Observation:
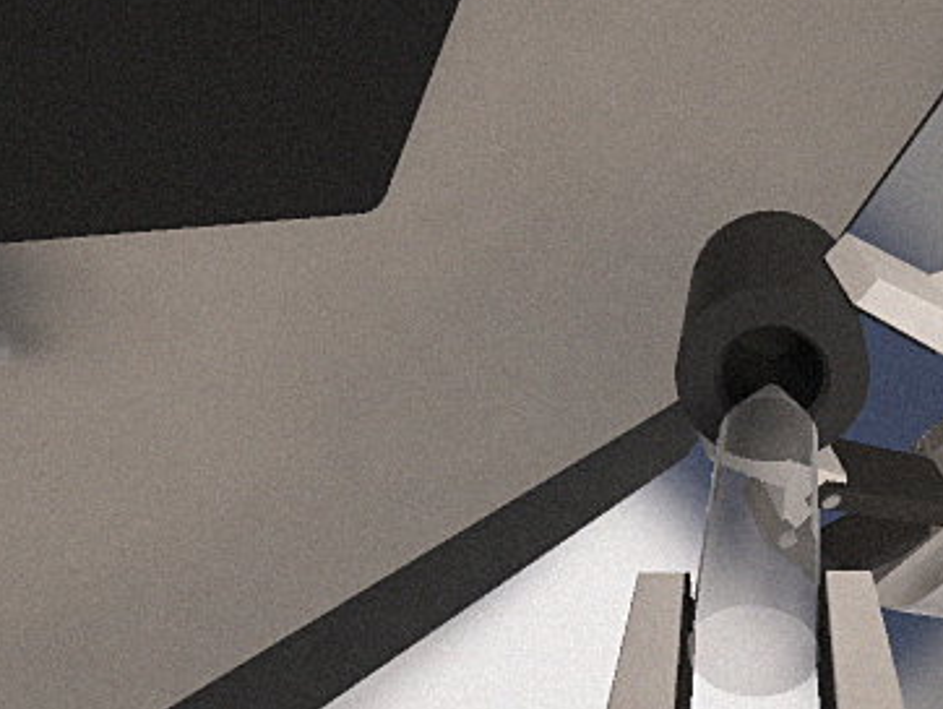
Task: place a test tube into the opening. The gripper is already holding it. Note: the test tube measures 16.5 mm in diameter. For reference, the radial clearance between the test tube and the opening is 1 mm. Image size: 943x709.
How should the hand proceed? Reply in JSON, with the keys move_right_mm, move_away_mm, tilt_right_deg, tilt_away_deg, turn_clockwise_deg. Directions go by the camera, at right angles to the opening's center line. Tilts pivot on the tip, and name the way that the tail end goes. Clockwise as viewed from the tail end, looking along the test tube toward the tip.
{"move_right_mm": 0.1, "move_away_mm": -2.8, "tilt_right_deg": 2, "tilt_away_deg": -1, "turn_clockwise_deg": 0}
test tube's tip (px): (771, 394)
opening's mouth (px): (772, 379)
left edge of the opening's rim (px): (720, 380)
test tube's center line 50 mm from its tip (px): (758, 583)
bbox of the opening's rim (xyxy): [720, 331, 824, 424]
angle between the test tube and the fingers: 6.2 degrees
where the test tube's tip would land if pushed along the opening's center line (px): (771, 394)
